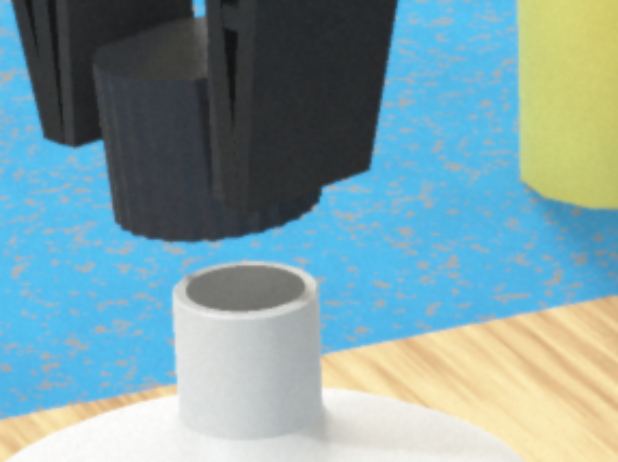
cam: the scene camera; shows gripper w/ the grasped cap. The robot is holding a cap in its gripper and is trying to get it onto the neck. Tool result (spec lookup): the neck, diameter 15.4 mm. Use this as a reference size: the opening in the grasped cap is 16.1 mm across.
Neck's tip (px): (245, 288)
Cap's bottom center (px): (218, 204)
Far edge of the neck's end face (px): (244, 260)
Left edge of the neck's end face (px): (172, 291)
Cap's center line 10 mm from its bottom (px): (206, 116)
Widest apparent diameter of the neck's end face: 145 px
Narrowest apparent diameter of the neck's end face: 56 px
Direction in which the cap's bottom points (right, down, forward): [0.05, 0.93, 0.37]
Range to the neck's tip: 38.8 cm
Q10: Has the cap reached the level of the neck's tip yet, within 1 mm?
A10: No
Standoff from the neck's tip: 0.86 cm
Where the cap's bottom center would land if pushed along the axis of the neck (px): (221, 278)
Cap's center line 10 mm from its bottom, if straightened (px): (214, 116)
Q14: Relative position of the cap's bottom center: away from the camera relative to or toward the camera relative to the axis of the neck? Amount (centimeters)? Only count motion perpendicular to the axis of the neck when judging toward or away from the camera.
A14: 0.29 cm away
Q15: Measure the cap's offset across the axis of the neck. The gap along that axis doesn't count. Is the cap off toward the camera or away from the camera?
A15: away from the camera
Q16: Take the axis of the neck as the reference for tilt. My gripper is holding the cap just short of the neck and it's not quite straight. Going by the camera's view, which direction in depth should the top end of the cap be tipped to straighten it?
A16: Toward the camera
